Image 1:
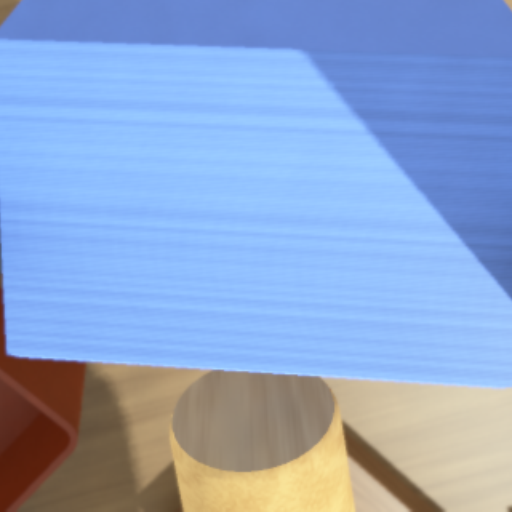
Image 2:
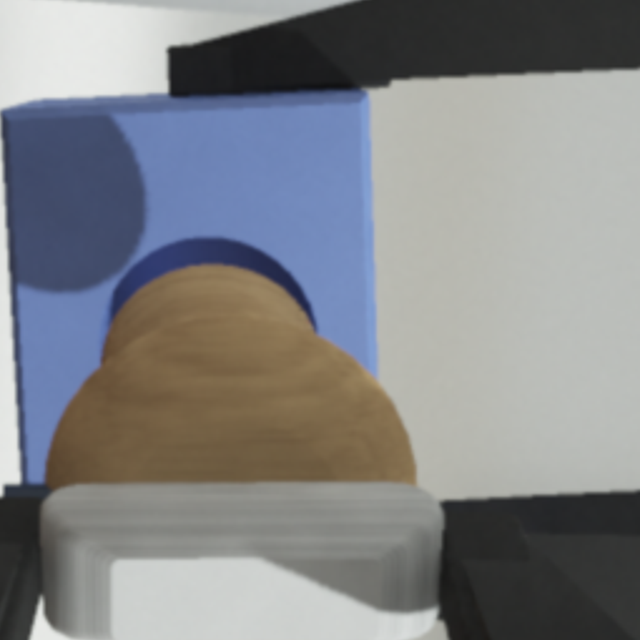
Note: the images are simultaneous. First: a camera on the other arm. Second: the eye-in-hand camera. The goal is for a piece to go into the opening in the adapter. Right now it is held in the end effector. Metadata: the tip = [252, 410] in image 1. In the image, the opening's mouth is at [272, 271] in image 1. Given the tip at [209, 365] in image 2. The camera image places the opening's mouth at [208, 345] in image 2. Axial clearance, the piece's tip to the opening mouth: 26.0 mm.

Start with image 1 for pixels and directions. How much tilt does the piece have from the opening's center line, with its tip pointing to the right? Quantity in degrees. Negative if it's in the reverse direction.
-10
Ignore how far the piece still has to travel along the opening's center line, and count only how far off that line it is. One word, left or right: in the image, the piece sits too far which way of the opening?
left
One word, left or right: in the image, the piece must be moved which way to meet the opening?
right
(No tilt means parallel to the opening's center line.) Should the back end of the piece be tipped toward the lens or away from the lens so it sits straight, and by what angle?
Away from the lens, 3°
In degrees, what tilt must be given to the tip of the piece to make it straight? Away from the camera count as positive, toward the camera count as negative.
-3°
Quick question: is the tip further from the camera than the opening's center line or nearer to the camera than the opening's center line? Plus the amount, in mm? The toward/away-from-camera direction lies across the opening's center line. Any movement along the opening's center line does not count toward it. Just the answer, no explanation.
Nearer, 0.4 mm
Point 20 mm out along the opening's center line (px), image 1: [269, 379]
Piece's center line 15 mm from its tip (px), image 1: [265, 489]
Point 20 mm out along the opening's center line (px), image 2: [207, 375]
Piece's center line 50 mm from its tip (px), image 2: [239, 559]
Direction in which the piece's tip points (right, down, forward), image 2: [0.01, -0.27, 0.96]
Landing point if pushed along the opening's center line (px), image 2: [209, 327]
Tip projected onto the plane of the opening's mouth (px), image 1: [255, 271]
